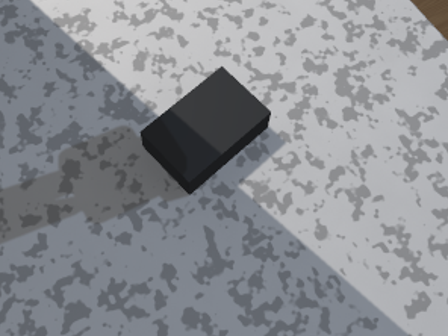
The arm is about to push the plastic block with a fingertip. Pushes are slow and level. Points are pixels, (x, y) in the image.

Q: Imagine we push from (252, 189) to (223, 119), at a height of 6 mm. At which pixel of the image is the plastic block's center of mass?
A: (206, 129)

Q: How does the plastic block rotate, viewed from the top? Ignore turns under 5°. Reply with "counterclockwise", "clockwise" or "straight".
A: counterclockwise
